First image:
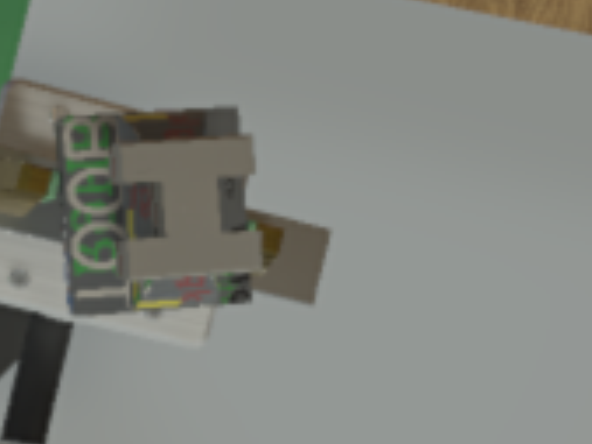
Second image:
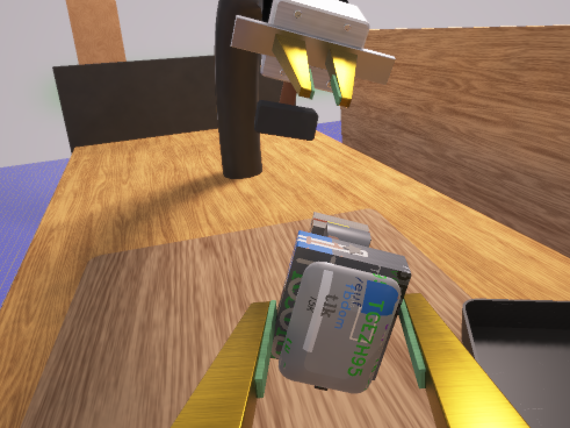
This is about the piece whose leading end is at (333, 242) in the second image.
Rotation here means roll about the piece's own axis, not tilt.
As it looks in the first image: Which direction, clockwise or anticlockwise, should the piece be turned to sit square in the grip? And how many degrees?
clockwise, 18°

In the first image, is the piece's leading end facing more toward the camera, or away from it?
toward
